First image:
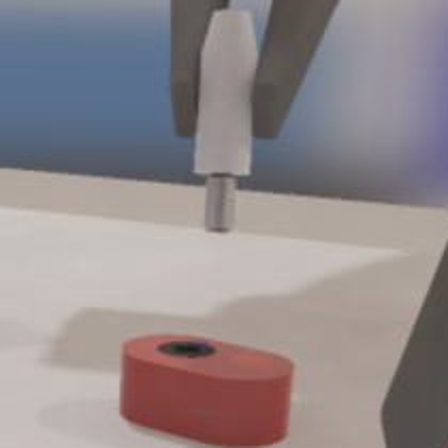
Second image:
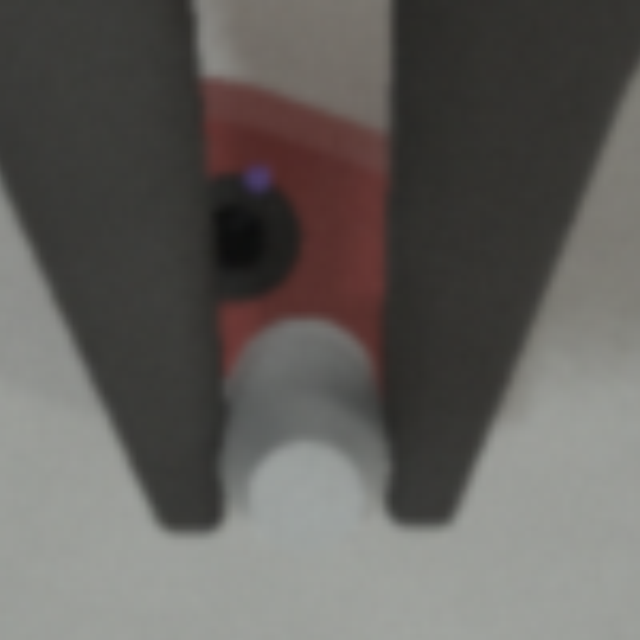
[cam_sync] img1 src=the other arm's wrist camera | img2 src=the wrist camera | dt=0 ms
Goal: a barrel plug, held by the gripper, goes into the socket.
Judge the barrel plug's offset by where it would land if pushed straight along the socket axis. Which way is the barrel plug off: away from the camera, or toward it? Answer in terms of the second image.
away
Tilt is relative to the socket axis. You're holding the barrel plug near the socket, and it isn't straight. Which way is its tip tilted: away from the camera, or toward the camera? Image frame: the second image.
away
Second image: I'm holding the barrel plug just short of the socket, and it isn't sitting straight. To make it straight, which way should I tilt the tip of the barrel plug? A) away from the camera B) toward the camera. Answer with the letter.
B
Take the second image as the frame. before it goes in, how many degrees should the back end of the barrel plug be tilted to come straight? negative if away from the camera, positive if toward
-11°
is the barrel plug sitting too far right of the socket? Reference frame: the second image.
yes
